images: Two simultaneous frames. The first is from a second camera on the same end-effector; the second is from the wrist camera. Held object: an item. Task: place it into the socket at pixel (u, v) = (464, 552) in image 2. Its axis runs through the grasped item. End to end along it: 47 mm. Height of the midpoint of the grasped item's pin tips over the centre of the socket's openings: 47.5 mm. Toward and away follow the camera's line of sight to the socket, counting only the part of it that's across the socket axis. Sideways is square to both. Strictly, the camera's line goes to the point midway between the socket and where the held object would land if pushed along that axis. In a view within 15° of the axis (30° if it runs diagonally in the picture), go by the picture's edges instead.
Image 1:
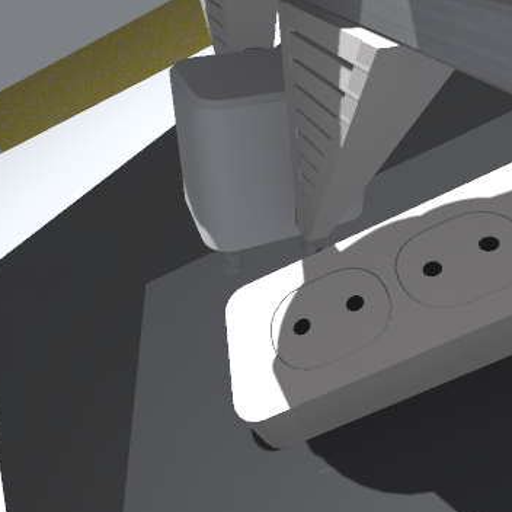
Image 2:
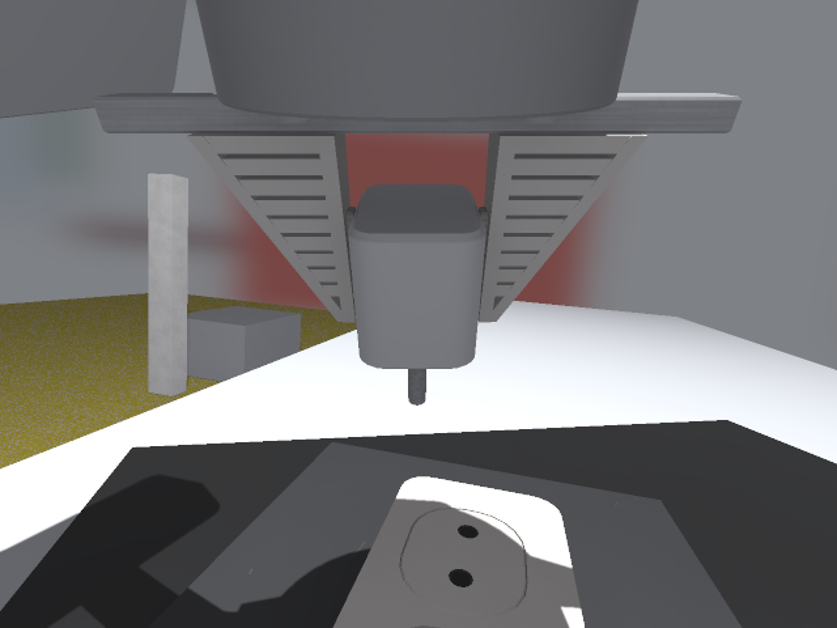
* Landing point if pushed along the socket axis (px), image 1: (340, 361)
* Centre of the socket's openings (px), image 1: (328, 315)
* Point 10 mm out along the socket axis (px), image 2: (468, 519)
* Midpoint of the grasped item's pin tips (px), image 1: (272, 260)
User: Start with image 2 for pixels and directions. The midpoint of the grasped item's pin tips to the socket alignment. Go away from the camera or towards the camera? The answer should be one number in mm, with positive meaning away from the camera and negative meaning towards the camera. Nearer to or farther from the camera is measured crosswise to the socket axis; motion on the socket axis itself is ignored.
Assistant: -2.9
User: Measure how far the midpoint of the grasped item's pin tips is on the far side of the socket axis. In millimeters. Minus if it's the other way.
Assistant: 2.9
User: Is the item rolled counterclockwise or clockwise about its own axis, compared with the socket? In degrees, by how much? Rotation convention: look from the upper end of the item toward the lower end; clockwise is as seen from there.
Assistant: Counterclockwise, 13°
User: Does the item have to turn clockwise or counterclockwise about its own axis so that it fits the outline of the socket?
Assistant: Clockwise
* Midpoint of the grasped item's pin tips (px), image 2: (417, 375)
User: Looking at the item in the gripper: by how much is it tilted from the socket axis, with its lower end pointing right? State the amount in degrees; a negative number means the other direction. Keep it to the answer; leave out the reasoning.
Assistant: 2
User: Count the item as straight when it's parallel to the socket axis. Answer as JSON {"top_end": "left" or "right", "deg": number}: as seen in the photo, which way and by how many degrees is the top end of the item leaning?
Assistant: {"top_end": "left", "deg": 2}
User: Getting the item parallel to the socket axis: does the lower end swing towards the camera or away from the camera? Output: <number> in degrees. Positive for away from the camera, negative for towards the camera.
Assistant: -25
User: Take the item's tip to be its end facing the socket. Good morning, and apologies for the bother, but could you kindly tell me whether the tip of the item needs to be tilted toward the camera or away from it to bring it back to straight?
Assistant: Toward
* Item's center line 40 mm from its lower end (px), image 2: (417, 236)
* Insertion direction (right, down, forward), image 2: [-0.08, 0.99, 0.13]
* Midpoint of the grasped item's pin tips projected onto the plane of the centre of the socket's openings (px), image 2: (404, 537)
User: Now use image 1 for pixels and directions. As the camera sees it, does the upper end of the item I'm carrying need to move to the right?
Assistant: No
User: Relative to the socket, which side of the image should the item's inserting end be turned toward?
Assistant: Right
